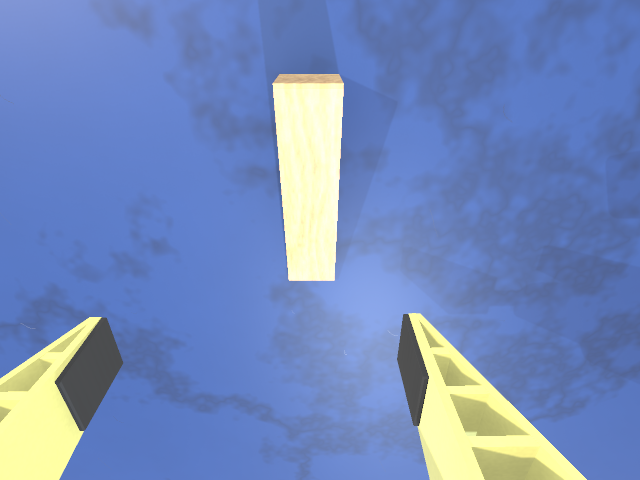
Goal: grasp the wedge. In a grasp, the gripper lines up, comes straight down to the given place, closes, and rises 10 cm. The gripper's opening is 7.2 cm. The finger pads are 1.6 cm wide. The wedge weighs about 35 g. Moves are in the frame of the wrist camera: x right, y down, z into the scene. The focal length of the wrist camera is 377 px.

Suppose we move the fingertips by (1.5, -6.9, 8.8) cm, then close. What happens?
It's held firmly, and lifts cleanly.
